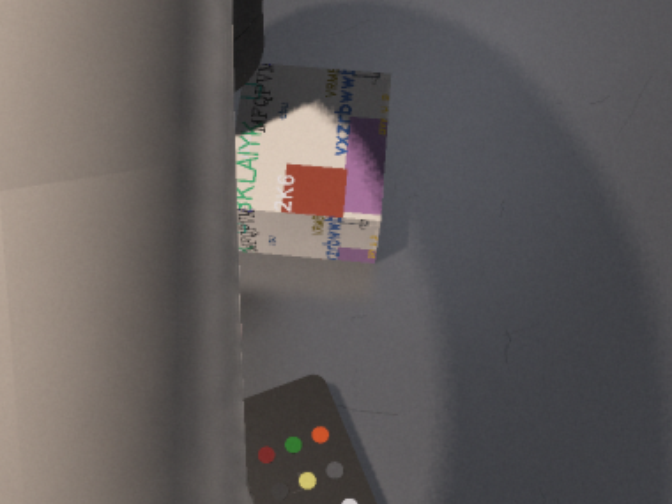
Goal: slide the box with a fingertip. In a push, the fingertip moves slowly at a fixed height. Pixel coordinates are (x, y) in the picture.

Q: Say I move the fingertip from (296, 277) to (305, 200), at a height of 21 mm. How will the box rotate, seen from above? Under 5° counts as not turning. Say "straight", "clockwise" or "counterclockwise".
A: straight

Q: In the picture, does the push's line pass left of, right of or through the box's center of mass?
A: Through it
